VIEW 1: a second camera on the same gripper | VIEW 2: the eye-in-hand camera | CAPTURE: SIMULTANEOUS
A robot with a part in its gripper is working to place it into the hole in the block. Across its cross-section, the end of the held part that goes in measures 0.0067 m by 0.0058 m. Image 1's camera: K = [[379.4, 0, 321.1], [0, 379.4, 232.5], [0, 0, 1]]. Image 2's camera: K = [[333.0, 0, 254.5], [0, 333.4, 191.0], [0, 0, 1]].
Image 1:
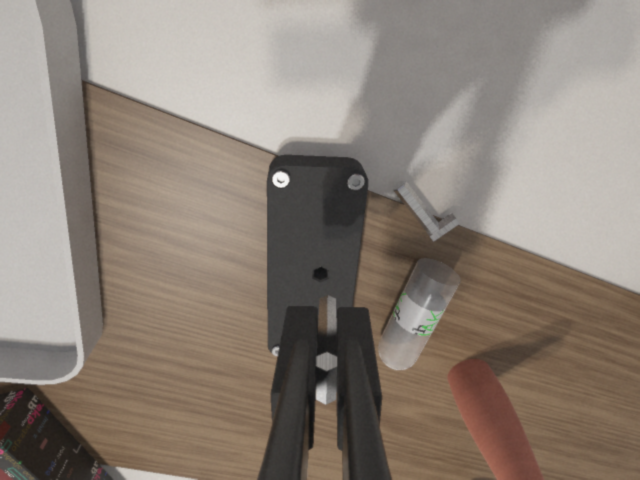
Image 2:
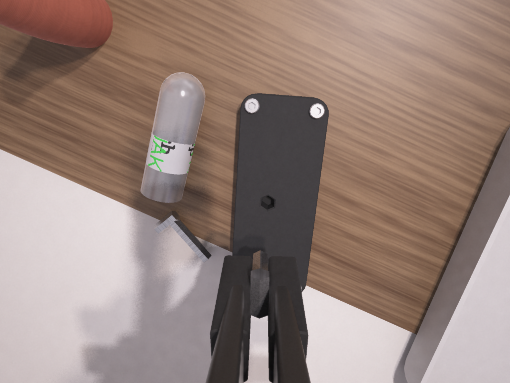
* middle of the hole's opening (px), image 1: (321, 274)
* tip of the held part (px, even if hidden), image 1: (327, 301)
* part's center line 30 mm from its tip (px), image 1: (326, 369)
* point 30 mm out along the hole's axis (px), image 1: (326, 320)
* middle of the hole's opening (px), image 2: (267, 203)
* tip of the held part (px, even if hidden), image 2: (260, 257)
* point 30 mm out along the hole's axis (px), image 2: (261, 227)
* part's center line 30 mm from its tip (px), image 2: (259, 302)
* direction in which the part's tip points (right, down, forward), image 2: [0.02, -0.30, 0.95]
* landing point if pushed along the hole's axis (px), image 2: (266, 225)
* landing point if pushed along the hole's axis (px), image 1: (321, 252)
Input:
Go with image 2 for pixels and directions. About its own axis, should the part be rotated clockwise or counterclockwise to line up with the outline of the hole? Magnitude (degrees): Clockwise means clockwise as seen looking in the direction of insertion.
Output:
clockwise, 3°
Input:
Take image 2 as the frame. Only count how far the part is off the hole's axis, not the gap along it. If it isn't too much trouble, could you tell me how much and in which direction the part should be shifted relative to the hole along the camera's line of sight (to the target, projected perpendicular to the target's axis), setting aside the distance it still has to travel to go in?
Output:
11.6 mm toward the camera
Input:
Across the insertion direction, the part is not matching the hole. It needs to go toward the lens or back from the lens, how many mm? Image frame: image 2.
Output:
Toward the lens, 11.6 mm.
